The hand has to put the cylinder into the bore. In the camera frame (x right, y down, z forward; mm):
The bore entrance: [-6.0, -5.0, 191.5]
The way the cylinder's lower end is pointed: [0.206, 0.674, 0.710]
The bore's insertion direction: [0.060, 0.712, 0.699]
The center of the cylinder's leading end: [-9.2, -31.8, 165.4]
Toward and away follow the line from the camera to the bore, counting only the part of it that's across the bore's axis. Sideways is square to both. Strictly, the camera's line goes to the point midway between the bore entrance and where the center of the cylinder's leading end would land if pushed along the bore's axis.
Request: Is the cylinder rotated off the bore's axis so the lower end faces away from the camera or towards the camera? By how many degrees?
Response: 1° away
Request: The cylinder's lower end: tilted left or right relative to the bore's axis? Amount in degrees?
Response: 9° right
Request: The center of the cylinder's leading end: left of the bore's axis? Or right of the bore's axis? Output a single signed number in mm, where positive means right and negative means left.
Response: -1.0
